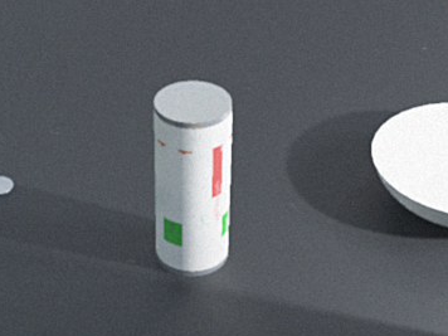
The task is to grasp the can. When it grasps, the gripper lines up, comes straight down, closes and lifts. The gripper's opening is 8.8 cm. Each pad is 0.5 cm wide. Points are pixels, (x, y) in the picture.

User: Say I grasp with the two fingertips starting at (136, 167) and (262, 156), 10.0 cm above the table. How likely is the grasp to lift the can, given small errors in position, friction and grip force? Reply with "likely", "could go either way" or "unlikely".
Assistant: unlikely
